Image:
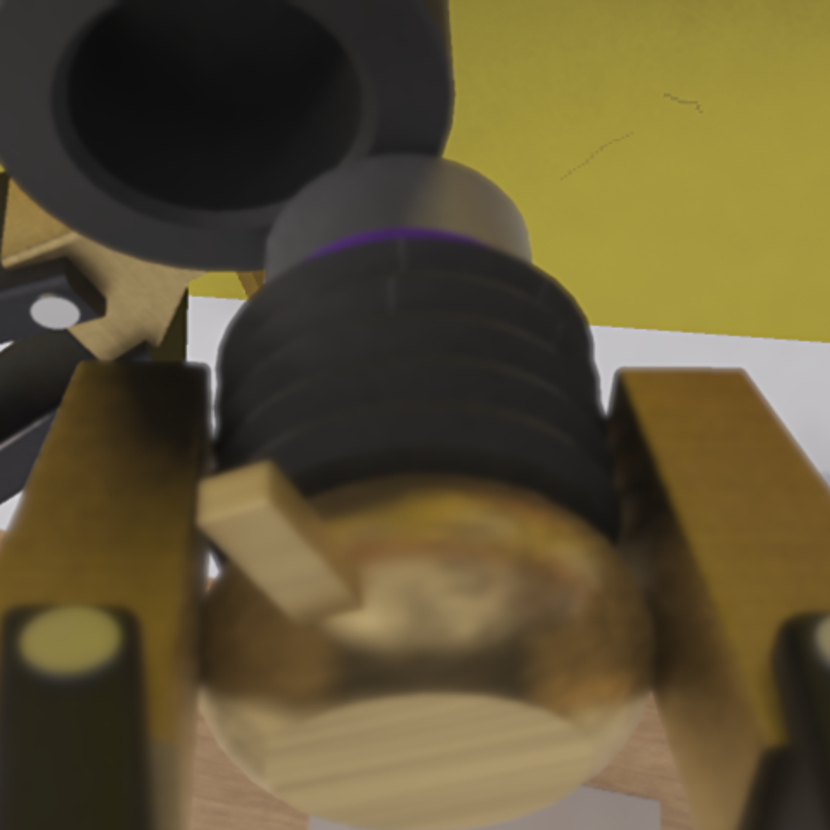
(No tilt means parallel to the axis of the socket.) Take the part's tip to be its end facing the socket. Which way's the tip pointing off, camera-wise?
Away from the camera.
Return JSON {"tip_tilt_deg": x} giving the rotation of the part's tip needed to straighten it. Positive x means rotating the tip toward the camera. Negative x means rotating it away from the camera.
{"tip_tilt_deg": 5}
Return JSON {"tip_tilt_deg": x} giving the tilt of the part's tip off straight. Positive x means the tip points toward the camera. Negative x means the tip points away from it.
{"tip_tilt_deg": -5}
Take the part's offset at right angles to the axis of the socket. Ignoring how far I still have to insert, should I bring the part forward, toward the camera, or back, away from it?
I should bring it forward.
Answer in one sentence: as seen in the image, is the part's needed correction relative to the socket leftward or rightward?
Its needed correction is leftward.
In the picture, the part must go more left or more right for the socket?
More left
